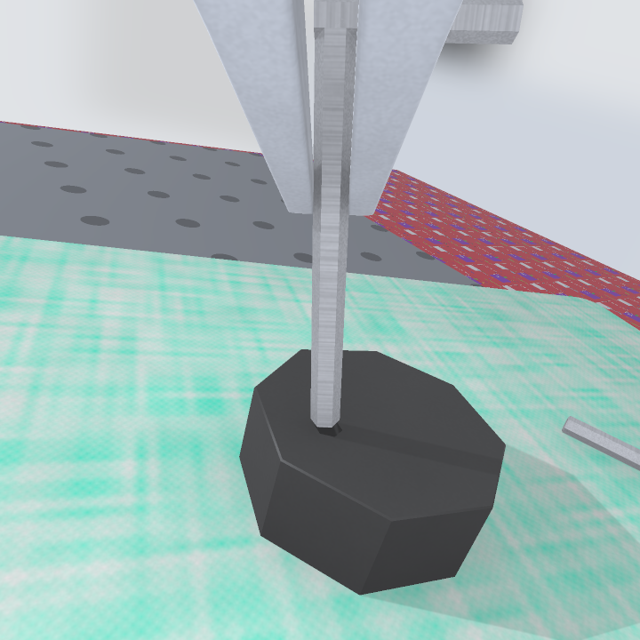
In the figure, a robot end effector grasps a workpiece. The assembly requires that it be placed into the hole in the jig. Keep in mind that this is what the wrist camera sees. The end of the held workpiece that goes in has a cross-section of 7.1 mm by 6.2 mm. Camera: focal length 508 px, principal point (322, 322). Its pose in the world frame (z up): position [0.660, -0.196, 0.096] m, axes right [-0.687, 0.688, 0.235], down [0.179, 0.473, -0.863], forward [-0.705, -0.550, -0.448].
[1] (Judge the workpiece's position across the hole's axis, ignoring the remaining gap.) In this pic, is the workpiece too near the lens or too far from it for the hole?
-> Too near
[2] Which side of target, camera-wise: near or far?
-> Near.
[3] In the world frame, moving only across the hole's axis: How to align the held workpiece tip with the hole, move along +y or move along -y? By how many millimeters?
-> 0.6 mm +y
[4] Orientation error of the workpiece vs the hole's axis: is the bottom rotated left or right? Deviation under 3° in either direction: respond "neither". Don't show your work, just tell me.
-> right
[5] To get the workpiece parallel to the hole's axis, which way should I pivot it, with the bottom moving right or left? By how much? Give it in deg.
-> 12° left
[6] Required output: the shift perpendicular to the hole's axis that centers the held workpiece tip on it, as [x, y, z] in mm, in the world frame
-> [-1.2, 0.6, 0.0]
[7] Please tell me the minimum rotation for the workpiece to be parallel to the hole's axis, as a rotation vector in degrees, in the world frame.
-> [-9, -9, 0]
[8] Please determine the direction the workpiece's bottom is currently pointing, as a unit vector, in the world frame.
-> [-0.15, 0.15, -0.98]
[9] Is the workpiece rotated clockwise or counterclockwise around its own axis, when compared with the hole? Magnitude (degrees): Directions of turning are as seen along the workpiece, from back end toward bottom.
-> 0°
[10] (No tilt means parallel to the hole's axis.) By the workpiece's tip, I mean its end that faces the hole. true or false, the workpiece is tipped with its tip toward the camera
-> false
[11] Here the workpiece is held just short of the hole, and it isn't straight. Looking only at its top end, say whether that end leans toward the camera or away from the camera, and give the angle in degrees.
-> Toward the camera, 3°
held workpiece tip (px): (325, 420)
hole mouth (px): (327, 426)
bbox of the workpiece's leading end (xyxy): [313, 413, 336, 427]
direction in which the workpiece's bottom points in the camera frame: [-0.02, 0.89, 0.46]
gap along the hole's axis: 2.1 mm
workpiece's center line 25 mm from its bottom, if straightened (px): (351, 333)
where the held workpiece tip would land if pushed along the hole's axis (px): (323, 427)
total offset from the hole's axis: 1.3 mm
